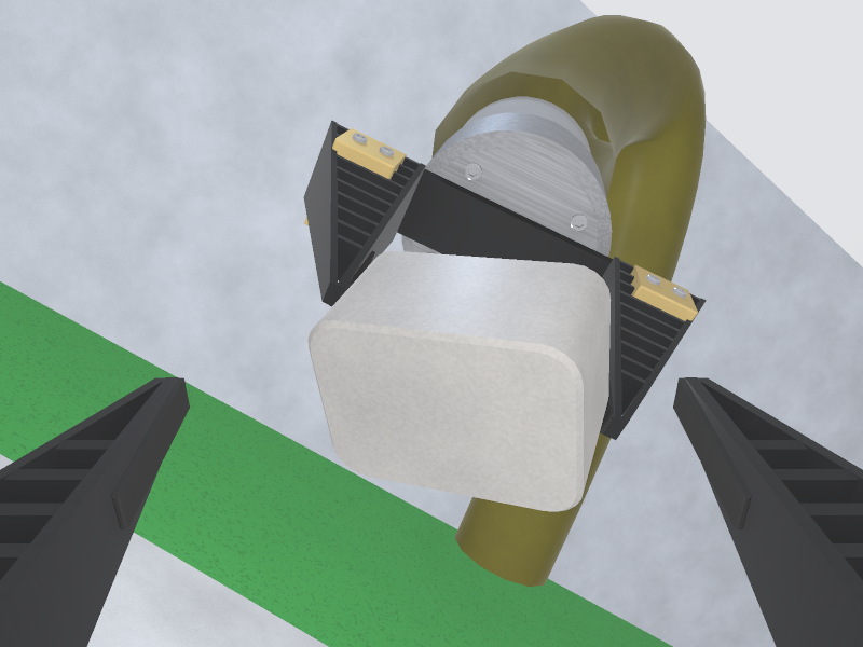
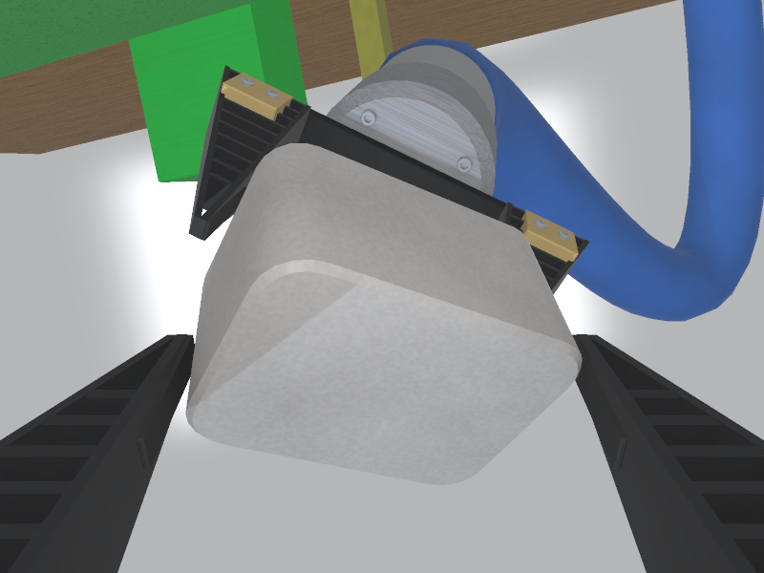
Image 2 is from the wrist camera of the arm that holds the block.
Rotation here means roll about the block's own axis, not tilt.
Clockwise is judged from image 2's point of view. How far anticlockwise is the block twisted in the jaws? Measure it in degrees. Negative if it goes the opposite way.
-29

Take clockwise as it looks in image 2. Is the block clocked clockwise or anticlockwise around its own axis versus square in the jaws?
clockwise

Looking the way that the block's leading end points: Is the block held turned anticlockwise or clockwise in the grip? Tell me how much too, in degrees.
29° clockwise
